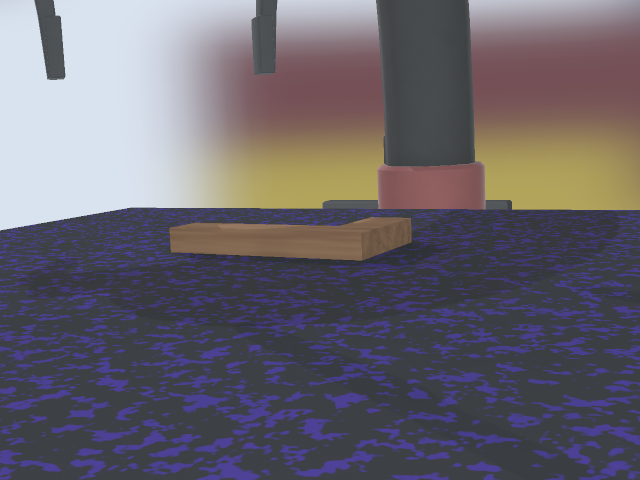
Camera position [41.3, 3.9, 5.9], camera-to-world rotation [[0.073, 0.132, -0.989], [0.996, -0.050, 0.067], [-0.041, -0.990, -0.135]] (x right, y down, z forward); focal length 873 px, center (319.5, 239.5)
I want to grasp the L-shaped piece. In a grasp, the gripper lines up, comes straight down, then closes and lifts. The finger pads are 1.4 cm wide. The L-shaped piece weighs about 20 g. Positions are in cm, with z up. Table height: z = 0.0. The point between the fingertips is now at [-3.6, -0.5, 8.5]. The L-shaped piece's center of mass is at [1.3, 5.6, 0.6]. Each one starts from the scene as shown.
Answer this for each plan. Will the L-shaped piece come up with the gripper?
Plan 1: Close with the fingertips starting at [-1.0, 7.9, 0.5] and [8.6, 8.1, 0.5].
Yes
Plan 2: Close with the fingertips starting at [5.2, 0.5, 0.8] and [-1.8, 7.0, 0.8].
Yes
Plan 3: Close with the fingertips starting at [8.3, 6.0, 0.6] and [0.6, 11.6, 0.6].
No
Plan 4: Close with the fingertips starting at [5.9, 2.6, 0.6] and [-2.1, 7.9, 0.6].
Yes
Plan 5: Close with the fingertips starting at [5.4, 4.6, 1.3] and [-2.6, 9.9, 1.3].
No
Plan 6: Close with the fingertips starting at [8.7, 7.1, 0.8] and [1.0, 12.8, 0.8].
No
